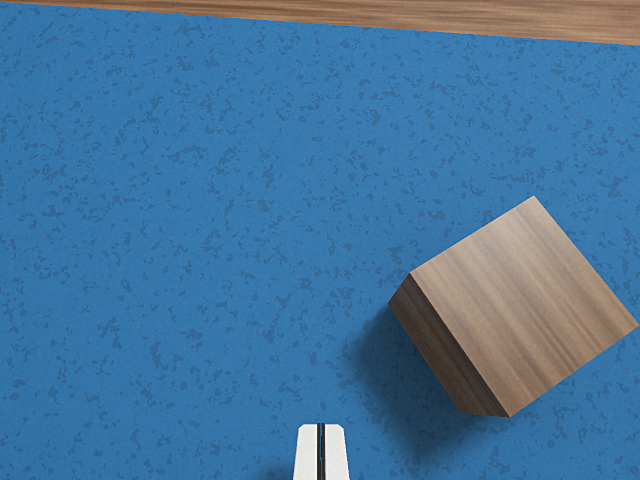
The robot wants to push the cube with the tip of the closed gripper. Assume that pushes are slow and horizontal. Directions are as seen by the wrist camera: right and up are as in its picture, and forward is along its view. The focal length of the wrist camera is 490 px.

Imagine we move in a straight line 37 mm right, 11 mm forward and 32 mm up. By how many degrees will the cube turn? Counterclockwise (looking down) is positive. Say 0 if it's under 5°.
-13
